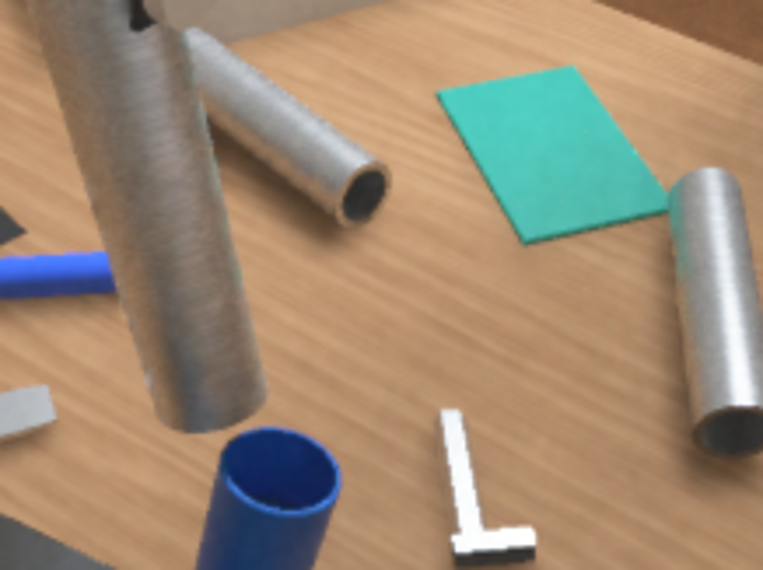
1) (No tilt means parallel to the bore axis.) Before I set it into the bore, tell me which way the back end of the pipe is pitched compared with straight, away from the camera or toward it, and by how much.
Away from the camera by 5°
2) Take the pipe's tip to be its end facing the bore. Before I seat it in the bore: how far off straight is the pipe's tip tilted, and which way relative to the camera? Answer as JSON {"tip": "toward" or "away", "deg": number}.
{"tip": "toward", "deg": 5}
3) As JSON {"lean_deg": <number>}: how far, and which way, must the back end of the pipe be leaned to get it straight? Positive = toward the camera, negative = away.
{"lean_deg": 5}
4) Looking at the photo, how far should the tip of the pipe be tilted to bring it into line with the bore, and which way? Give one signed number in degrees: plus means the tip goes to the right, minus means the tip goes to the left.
-22°
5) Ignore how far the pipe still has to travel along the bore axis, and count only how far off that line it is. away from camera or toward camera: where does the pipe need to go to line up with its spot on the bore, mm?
toward camera, 6.7 mm
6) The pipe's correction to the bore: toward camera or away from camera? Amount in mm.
Toward camera, 6.7 mm.
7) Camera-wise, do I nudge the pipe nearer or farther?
nearer
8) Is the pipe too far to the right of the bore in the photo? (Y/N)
N
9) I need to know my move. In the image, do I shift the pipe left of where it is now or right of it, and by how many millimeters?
Right of it, 17.0 mm
